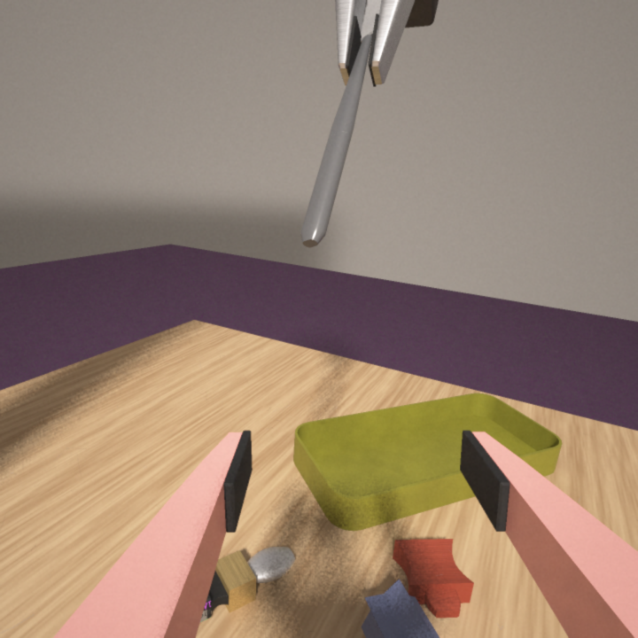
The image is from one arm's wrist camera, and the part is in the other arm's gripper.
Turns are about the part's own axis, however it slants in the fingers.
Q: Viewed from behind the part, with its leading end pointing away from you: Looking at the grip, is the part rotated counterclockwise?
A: No
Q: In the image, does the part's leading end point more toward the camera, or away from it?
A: Toward
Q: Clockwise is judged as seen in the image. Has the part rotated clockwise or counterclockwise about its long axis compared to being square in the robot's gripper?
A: Counterclockwise
